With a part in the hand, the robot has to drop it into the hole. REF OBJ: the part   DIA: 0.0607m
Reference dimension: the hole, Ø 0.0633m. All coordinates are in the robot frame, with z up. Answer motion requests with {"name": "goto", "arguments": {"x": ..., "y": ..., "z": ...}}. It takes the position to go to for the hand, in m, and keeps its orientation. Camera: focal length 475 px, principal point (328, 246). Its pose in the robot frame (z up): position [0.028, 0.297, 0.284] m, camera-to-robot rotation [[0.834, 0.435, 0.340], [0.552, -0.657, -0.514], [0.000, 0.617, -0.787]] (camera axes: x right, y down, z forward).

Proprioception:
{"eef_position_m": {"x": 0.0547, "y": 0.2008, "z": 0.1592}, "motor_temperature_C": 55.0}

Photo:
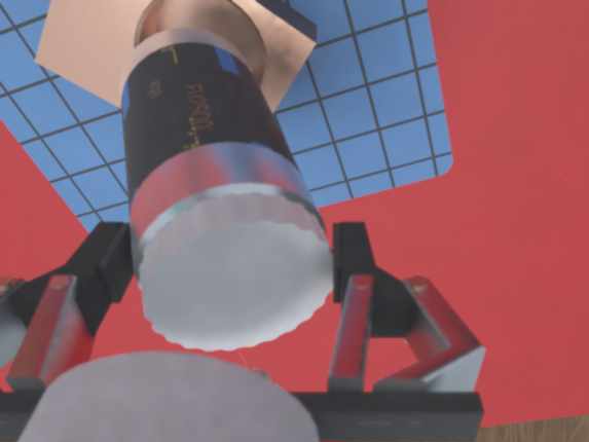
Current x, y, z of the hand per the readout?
{"x": 0.0547, "y": 0.2008, "z": 0.1592}
